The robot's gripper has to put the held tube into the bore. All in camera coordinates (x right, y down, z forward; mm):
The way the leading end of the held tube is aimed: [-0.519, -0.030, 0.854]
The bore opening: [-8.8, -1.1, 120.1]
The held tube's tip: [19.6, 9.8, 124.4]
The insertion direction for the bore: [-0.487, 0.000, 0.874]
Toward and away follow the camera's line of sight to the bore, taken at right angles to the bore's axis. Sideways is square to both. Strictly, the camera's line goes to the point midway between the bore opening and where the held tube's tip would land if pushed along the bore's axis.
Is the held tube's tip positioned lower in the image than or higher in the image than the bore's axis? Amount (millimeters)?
lower, 9.1 mm

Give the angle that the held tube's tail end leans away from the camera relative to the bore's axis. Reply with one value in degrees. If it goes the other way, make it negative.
2

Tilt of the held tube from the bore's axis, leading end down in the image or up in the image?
up

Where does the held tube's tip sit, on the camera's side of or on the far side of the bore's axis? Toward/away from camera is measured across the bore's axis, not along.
far side
